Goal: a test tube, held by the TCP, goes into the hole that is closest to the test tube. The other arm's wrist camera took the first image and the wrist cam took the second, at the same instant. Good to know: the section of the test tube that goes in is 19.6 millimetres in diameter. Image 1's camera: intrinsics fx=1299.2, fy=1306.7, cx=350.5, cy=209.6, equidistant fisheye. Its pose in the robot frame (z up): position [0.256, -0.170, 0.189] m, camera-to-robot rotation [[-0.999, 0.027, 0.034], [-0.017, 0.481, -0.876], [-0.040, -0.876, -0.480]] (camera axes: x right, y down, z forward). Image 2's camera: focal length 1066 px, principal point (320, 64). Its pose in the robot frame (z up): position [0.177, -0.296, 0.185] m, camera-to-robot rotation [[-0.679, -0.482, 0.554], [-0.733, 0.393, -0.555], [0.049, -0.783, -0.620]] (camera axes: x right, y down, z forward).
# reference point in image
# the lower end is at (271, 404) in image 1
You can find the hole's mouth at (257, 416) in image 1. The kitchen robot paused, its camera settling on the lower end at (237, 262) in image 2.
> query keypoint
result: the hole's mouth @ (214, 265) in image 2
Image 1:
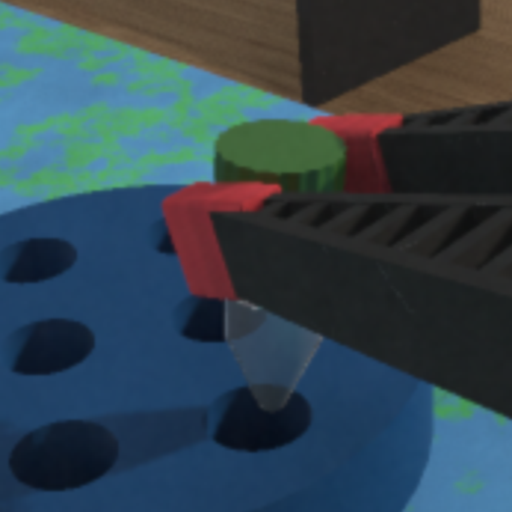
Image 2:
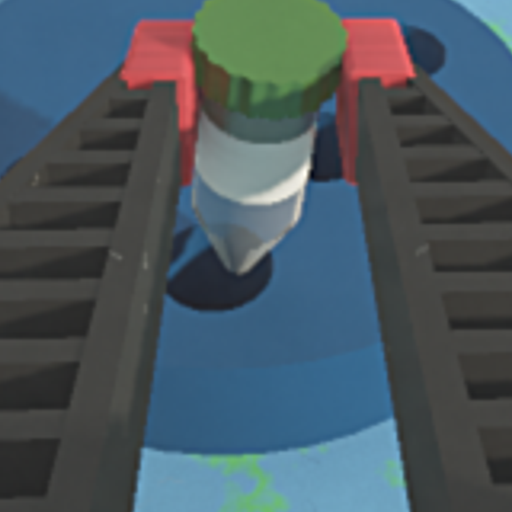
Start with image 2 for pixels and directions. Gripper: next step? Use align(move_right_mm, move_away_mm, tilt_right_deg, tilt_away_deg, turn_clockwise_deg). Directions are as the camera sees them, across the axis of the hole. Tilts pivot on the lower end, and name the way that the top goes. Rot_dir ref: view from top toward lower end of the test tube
align(-4.3, -0.1, -5, 3, 0)
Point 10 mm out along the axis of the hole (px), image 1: (253, 377)
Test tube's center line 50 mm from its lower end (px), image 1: (279, 184)
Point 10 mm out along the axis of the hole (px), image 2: (214, 229)
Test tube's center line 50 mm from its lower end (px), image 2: (265, 69)
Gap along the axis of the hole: 0 mm
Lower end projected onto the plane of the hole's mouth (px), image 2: (237, 264)
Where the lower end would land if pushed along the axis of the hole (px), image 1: (271, 406)
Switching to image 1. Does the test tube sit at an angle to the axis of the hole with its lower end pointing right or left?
Left
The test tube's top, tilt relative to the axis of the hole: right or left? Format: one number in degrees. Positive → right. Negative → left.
5.9
